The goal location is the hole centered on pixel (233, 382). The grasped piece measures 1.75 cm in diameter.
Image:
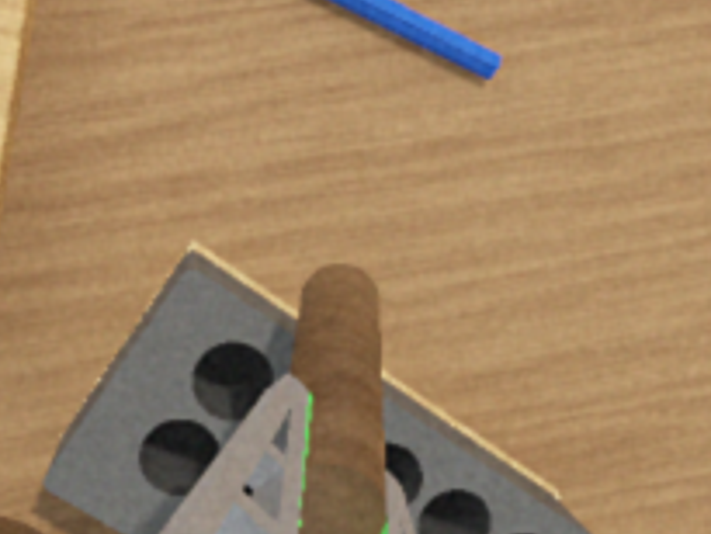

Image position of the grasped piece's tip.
[340, 300]
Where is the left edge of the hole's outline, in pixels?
[191, 383]
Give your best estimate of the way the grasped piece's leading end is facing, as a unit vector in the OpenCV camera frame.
[0.00, -0.47, 0.88]
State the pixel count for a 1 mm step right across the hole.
4.2
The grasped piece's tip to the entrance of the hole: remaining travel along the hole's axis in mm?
Hard to tell from nearly end-on: roughly 0 to 24 mm. A side view would help.
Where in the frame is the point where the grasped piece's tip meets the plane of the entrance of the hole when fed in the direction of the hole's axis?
[331, 290]
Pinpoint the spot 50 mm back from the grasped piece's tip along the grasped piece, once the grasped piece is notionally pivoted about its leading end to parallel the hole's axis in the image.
[378, 349]
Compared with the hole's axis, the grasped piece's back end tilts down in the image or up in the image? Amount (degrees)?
down, 12°
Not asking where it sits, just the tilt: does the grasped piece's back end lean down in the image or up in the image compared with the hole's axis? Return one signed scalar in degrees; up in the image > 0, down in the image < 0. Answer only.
-12
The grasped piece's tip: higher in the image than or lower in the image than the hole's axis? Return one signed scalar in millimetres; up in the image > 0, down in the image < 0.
+21
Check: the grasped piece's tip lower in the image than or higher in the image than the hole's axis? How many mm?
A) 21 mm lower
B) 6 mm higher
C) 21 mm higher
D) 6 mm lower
C
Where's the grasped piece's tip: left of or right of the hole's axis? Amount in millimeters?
right, 24 mm
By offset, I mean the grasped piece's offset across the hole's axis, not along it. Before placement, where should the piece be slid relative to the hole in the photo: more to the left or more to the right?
It should be slid more to the left.
